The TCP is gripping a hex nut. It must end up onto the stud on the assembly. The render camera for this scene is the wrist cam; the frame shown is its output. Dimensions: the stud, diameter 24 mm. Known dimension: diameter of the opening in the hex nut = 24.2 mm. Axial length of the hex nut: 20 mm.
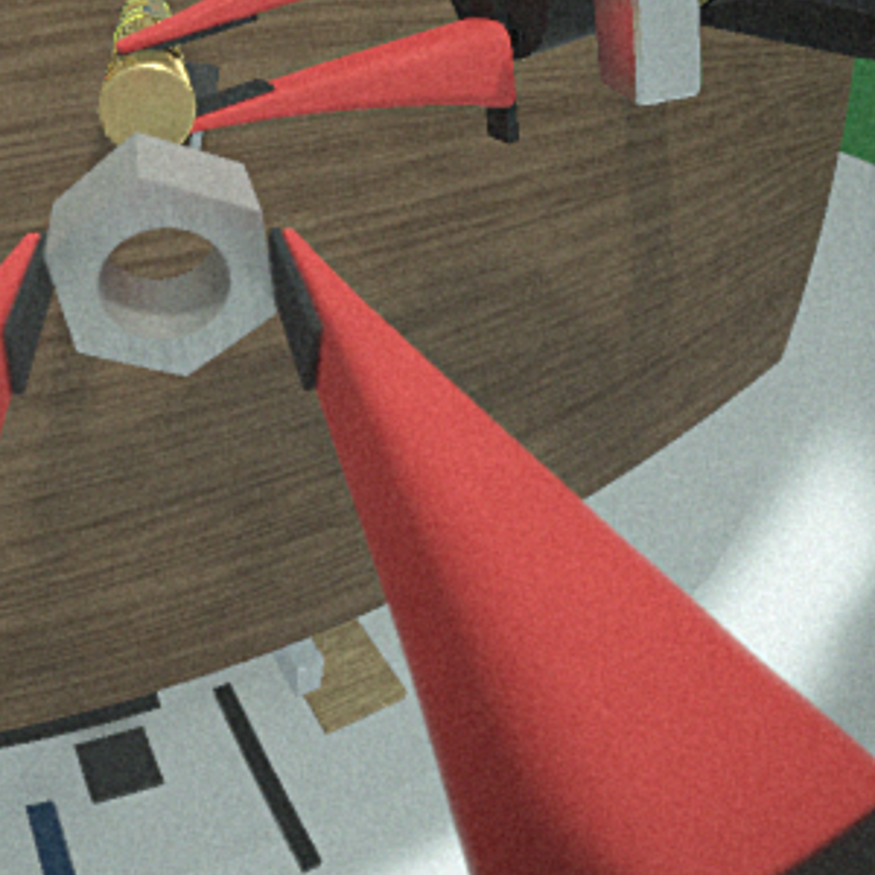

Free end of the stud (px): (147, 111)
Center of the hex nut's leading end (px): (158, 230)
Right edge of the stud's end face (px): (192, 109)
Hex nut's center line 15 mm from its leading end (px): (162, 270)
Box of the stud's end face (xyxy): [102, 67, 192, 154]
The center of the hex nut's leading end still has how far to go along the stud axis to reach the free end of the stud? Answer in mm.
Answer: Hard to tell when looking along the axis: about 26 to 44 mm. A look from the side would help.
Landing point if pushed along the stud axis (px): (155, 176)
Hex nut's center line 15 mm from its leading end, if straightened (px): (160, 263)
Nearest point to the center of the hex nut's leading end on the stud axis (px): (148, 152)
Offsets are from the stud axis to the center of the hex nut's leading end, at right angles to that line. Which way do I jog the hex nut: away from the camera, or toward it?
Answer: toward
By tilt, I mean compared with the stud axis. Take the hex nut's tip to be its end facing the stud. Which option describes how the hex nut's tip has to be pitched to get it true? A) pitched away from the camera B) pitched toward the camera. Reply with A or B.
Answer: A
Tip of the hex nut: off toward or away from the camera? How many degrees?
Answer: Toward, 5°
